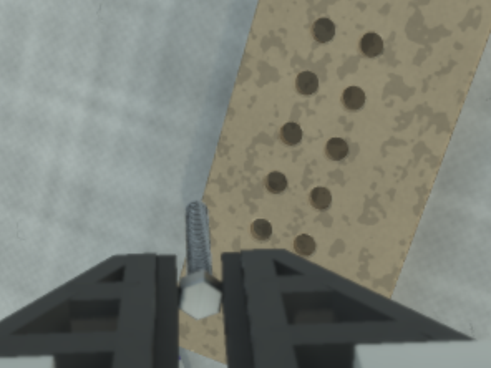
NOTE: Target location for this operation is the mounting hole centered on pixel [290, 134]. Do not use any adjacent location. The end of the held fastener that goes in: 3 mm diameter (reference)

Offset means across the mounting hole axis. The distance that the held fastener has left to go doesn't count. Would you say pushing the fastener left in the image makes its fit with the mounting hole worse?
Yes

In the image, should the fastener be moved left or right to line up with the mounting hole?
Right

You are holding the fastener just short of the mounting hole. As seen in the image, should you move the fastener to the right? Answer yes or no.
Yes

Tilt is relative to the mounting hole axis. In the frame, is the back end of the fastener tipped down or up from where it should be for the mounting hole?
down

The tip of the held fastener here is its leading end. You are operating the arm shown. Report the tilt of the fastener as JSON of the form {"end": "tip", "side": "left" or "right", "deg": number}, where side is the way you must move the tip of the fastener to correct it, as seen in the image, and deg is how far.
{"end": "tip", "side": "right", "deg": 18.4}

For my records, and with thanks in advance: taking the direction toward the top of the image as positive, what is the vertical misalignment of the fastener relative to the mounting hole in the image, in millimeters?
-4 mm

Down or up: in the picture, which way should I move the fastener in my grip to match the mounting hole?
up
